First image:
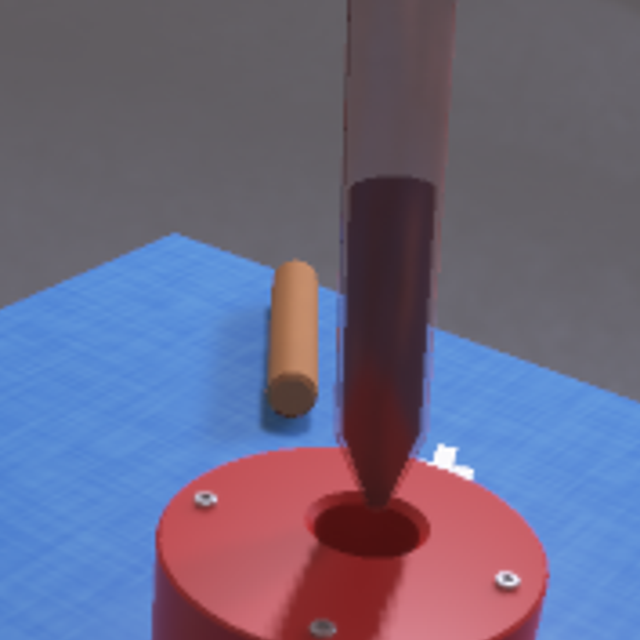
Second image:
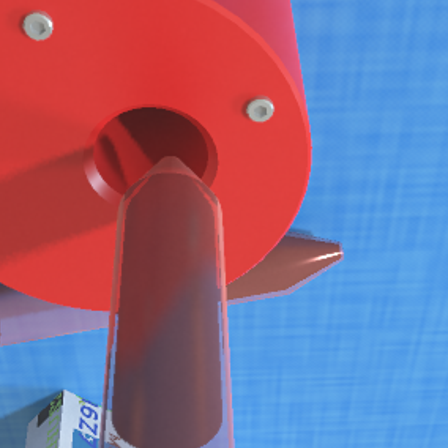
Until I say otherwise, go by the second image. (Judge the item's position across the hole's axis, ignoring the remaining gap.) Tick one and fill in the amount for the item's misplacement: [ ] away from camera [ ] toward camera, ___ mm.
Toward camera, 0.8 mm
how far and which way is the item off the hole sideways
3.9 mm right
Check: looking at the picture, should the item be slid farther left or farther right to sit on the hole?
Farther left
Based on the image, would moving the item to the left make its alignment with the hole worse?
No
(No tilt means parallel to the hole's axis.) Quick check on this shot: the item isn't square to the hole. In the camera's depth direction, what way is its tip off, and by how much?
Away from the camera, 5°
